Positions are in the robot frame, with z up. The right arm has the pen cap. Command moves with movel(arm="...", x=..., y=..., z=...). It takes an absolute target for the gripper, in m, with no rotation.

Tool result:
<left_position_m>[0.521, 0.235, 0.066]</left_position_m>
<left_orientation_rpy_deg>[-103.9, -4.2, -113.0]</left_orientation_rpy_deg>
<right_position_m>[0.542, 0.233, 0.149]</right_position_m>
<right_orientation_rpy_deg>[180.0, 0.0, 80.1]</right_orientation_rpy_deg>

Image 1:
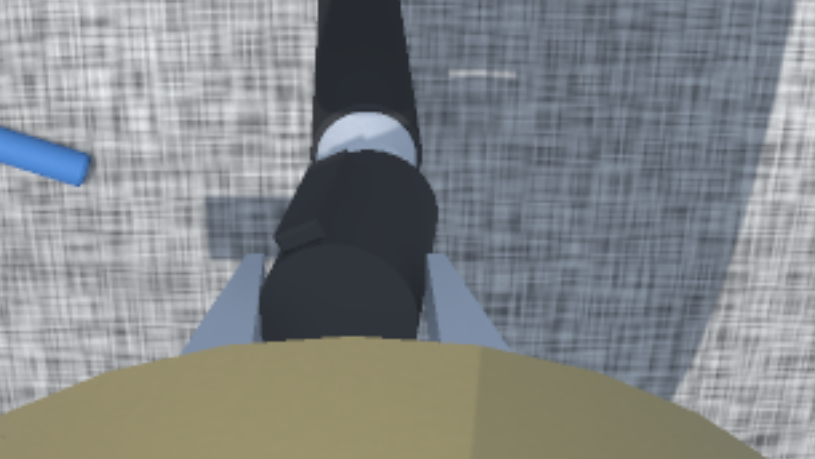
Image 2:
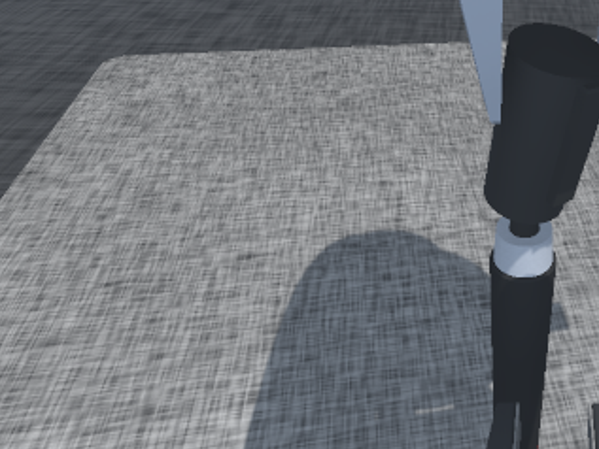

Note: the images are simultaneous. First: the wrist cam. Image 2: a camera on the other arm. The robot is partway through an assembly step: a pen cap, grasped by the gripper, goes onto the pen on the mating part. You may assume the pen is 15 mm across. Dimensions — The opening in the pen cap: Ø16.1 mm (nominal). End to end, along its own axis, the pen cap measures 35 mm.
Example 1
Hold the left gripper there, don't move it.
movel(arm="left", x=0.521, y=0.235, z=0.066)
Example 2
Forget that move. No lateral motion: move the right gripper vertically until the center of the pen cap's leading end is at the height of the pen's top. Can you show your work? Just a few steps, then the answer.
Now at [0.542, 0.233, 0.149]
Move by [0.000, 0.000, -0.003]
x: 0.542 + 0.000 = 0.542
y: 0.233 + 0.000 = 0.233
z: 0.149 - 0.003 = 0.146
Answer: movel(arm="right", x=0.542, y=0.233, z=0.146)
